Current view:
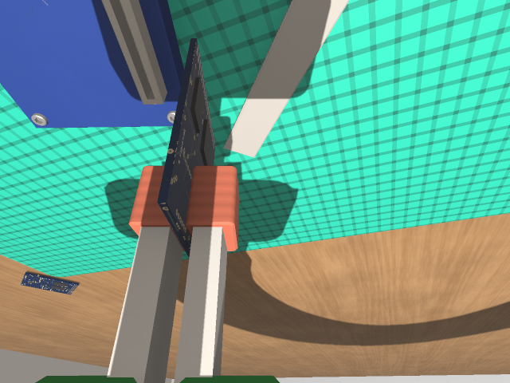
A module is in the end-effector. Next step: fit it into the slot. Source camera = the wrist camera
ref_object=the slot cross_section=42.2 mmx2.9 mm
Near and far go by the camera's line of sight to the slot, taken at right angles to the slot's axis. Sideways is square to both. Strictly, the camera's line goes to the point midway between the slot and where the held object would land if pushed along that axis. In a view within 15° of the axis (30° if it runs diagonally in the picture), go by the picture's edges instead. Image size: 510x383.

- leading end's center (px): [205, 101]
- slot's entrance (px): [129, 39]
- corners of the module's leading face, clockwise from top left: [190, 38], [197, 38], [215, 144], [211, 144]
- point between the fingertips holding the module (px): [195, 183]
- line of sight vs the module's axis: 42 degrees
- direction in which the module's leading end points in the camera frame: [0.00, -0.85, 0.53]
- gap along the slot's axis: 10.9 mm
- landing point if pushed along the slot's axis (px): [209, 81]
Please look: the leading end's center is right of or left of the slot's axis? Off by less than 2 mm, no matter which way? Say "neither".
right
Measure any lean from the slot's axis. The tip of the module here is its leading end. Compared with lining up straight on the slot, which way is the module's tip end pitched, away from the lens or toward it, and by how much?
Toward the lens, 4°
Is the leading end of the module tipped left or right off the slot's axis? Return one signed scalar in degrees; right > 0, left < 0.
-4
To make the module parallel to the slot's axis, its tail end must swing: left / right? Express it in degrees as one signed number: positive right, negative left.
-4
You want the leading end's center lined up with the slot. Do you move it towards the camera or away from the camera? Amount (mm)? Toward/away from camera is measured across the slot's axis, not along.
0.8 mm towards
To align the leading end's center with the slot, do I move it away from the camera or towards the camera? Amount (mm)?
0.8 mm towards
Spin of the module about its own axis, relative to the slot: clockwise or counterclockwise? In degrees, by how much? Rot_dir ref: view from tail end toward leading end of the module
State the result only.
2 degrees clockwise
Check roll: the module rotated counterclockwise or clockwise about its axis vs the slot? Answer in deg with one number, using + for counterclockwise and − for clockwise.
-2
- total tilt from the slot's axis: 5 degrees
